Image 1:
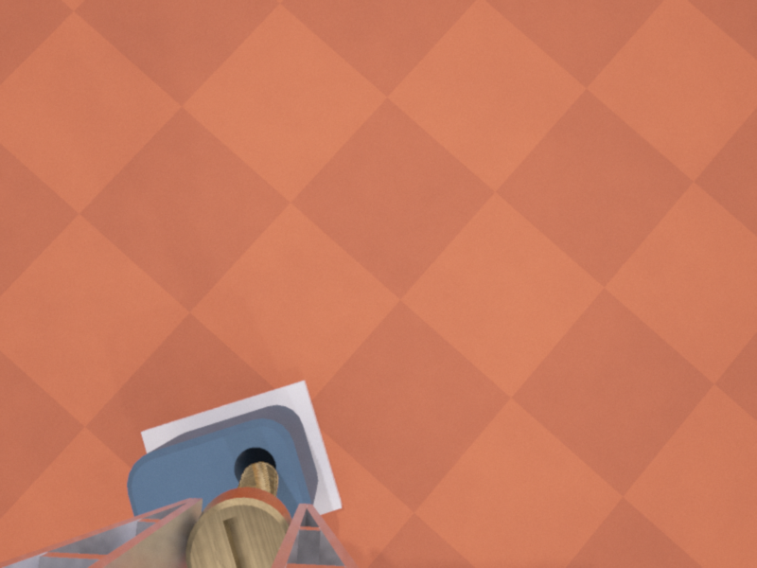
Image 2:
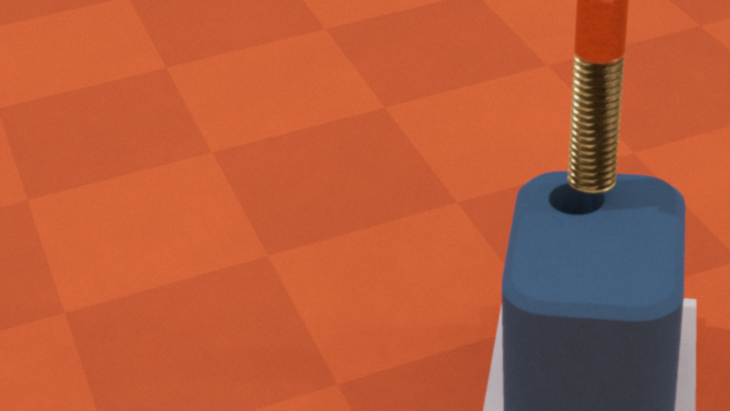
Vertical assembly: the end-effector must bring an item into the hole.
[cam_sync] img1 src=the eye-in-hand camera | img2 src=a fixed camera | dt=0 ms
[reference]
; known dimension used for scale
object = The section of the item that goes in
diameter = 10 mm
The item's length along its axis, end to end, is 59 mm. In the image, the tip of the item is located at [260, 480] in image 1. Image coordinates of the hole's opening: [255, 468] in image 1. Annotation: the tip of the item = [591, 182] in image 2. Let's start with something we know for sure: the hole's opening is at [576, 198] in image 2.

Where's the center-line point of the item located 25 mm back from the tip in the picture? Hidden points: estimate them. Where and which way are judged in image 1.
[253, 504]
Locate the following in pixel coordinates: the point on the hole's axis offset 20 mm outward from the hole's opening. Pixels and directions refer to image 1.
[243, 485]
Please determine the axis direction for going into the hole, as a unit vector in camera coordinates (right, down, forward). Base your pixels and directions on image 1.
[-0.04, 0.08, 1.00]
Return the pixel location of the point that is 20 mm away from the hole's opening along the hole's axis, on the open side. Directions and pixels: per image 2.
[578, 116]
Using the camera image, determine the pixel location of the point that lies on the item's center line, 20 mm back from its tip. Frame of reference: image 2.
[596, 95]
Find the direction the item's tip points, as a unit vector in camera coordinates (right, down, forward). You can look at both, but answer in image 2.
[0.03, 0.85, 0.53]
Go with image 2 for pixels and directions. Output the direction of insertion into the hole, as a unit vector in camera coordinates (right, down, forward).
[0.07, 0.81, 0.59]
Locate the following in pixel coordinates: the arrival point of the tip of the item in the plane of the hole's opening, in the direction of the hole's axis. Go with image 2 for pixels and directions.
[591, 196]
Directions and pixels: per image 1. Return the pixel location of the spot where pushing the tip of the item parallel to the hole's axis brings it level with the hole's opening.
[261, 477]
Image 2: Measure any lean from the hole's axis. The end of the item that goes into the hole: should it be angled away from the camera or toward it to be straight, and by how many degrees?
Away from the camera, 4.1°
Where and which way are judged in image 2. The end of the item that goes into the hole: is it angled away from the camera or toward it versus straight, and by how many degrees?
Toward the camera, 4.1°
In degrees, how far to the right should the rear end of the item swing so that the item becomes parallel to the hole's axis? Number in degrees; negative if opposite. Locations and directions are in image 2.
-1.6
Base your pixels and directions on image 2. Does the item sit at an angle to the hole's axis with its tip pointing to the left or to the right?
Left
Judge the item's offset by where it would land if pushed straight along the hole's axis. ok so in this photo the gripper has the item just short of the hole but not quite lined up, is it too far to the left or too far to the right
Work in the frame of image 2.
too far to the right
